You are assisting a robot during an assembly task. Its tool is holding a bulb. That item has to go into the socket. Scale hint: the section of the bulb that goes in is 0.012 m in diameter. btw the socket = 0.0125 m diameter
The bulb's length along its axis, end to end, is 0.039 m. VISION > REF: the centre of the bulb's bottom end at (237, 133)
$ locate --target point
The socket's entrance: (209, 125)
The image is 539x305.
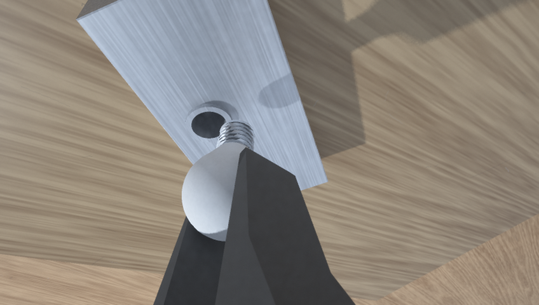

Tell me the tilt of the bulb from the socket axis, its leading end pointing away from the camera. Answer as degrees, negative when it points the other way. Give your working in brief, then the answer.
Leading end at (237, 133)
30 mm back along its center line: (227, 203)
If it were straight, that would be at (246, 206)
The difference has a component of 3.9 px towards the camera
At about 2.2 px/mm, that's 3.9 / 2.2 = 1.8 mm
Its rear end leans asin(1.8 / 30) = 3° that way, so its leading end points away from the camera
=> +3
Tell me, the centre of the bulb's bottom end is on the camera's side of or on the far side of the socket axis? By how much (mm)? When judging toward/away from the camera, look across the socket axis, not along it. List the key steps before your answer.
Leading end at (237, 133), socket at (209, 125)
Gap along the axis ≈ 8.5 mm
Pushed straight in, it lands at (235, 117)
Its miss has a component of 6.8 px towards the camera
Scale that way ≈ 2.18 px/mm
Offset = 6.8 / 2.18 = 3.1 mm
=> Camera's side, 3.1 mm
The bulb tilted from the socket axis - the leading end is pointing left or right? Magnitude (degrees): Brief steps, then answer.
Leading end at (237, 133)
30 mm back along its center line: (227, 203)
If it were straight, that would be at (246, 206)
The difference has a component of 18.8 px left
At about 3.75 px/mm, that's 18.8 / 3.75 = 5.0 mm
Its rear end leans asin(5.0 / 30) = 10° that way, so its leading end points right
=> Right, 10 degrees
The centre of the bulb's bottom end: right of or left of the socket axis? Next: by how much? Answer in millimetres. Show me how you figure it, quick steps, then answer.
Leading end at (237, 133), socket at (209, 125)
Gap along the axis ≈ 8.5 mm
Pushed straight in, it lands at (235, 117)
Its miss has a component of 26.7 px right
Scale that way ≈ 2.85 px/mm
Offset = 26.7 / 2.85 = 9.4 mm
=> Right, 9.4 mm
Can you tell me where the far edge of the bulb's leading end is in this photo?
(237, 146)
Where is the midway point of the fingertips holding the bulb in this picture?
(239, 190)
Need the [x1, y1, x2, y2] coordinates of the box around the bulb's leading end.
[220, 119, 254, 145]
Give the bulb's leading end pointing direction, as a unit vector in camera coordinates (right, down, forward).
[0.02, -0.66, 0.75]
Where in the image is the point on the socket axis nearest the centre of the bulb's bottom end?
(209, 141)
